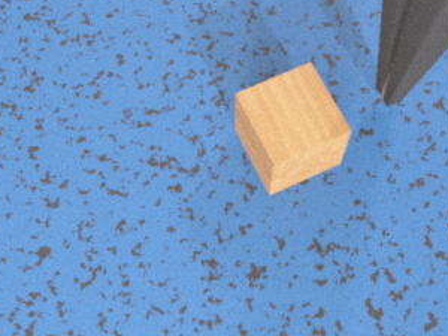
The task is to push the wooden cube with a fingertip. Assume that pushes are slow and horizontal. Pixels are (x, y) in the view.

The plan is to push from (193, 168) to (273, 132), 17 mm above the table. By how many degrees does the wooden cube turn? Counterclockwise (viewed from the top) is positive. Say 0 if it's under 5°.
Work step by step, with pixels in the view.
In the view, it goes mostly right.
The center of mass is at (289, 129).
The push's line passes through the center of mass.
Pushing right, through the center of mass, slides it with almost no turn.
Answer: 0
